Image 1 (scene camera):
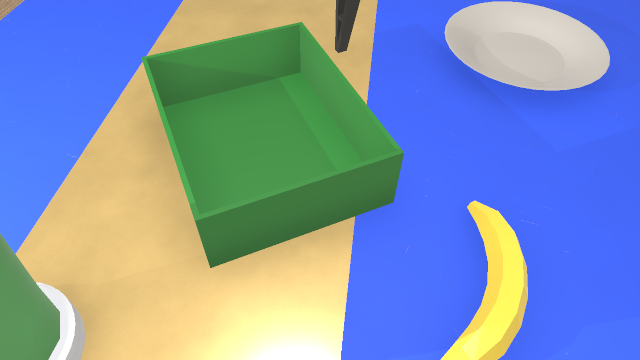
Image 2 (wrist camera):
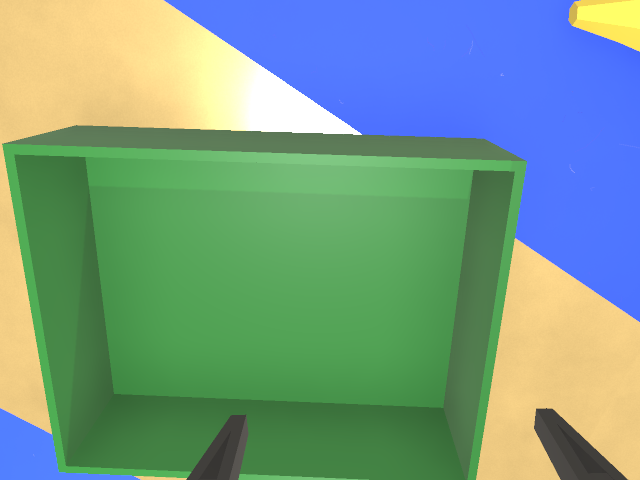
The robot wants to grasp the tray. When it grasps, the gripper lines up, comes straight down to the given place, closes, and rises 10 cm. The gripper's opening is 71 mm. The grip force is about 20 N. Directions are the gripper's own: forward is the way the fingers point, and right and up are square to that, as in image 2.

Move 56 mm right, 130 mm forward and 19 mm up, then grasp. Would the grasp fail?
No

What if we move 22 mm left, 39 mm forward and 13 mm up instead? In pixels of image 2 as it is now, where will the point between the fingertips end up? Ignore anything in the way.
[307, 306]

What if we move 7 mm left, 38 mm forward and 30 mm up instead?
[352, 256]

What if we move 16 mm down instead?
[389, 472]

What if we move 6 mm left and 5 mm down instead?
[365, 439]

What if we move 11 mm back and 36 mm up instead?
[394, 312]

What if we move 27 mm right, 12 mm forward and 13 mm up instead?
[490, 347]

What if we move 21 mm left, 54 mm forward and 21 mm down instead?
[316, 372]

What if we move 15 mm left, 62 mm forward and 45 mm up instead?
[326, 188]
